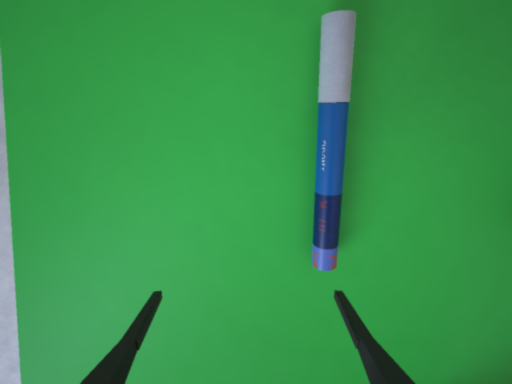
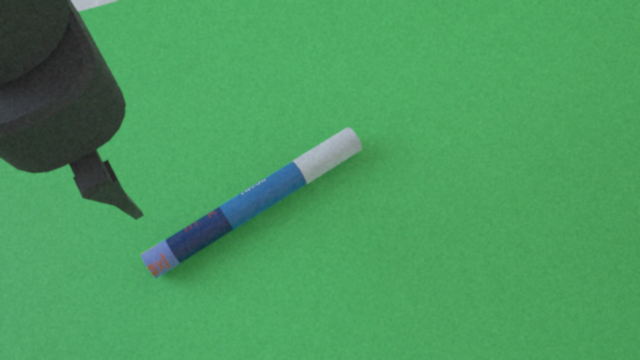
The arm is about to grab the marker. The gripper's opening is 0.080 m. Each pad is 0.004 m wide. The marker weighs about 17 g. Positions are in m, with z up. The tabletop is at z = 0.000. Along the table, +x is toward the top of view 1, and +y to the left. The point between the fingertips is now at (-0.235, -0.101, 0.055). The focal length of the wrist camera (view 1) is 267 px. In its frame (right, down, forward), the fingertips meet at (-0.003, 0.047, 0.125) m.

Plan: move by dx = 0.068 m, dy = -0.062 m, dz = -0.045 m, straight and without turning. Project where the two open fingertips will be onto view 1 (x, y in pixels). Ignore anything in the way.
(288, 134) and (432, 135)

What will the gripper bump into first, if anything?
Nothing

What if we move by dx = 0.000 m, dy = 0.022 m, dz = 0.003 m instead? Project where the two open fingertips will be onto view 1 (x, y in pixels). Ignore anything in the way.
(110, 299) and (287, 298)

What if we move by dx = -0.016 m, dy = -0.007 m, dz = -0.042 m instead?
(196, 270) and (322, 270)

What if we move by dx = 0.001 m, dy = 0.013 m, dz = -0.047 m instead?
(164, 242) and (291, 242)

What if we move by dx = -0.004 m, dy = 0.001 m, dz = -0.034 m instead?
(179, 260) and (314, 260)

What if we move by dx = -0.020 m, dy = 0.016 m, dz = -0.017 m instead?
(146, 304) and (292, 303)

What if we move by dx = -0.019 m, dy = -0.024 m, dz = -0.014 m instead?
(220, 306) and (368, 305)

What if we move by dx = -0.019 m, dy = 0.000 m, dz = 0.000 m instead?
(165, 327) and (329, 326)
